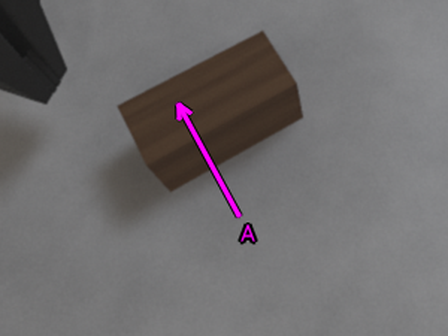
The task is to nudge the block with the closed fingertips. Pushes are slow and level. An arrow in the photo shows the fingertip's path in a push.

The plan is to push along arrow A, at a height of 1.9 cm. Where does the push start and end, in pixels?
From (238, 215) to (178, 104)

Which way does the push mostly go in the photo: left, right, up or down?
up

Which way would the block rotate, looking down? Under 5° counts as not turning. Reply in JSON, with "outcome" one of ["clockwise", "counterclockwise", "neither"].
{"outcome": "clockwise"}
